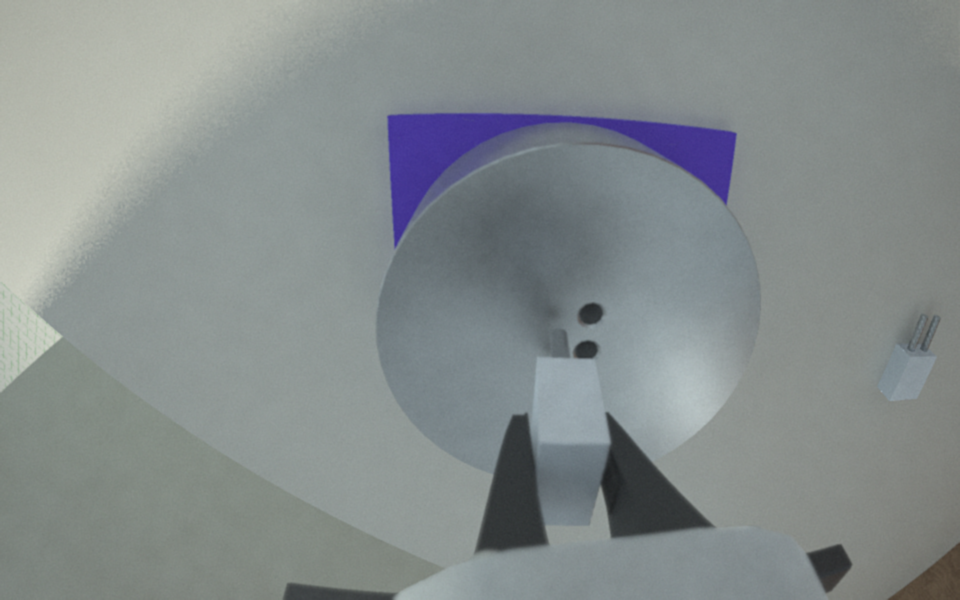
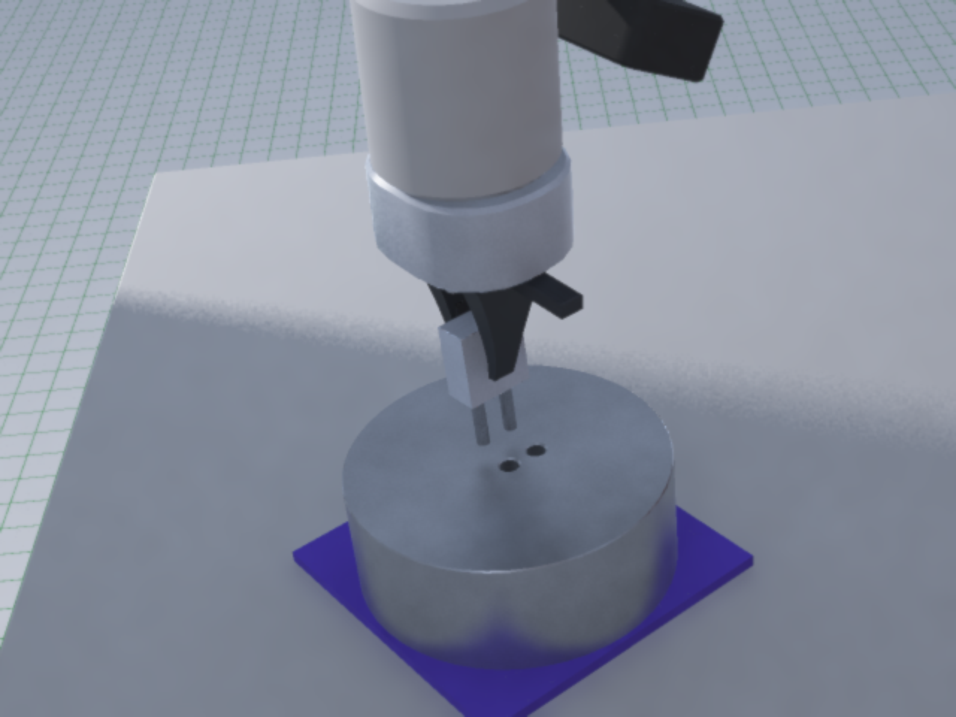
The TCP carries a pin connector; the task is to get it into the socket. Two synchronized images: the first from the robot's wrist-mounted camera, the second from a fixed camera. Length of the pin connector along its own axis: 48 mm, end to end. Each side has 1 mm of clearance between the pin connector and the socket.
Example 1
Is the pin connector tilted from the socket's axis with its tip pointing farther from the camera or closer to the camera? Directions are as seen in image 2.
Closer
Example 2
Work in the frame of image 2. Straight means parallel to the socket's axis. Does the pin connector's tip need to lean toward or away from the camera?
It needs to lean away from the camera.
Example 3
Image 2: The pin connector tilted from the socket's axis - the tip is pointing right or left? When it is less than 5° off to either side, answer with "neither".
neither
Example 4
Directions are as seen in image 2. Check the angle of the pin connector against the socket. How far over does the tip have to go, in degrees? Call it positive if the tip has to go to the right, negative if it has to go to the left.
-1.8°
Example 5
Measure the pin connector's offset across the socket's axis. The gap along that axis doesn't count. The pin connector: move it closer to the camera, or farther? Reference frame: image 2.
Closer
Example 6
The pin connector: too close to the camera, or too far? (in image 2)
Too far
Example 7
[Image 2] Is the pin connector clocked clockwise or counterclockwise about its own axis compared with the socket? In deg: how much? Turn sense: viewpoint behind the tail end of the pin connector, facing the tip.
0.0°
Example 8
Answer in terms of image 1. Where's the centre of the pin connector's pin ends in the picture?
[556, 354]
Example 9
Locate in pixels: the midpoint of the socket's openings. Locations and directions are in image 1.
[589, 334]
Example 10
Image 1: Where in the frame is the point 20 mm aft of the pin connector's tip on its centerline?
[560, 401]
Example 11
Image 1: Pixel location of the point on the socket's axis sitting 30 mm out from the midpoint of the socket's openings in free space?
[608, 401]
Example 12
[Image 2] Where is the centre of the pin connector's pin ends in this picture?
[497, 434]
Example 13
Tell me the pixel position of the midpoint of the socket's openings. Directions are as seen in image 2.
[522, 456]
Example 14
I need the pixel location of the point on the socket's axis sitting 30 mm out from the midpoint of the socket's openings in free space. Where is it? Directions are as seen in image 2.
[515, 386]
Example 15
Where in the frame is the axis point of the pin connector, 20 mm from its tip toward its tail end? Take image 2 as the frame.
[489, 387]
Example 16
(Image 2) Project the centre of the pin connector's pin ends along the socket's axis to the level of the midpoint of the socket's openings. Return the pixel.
[498, 448]
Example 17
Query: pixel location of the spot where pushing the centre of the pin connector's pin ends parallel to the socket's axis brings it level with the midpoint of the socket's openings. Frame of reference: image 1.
[554, 342]
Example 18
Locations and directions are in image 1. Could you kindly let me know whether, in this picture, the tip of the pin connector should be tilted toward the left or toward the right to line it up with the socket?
The tip should be tilted toward the left.
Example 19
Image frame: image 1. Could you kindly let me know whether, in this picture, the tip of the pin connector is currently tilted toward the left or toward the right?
The tip is tilted toward the right.
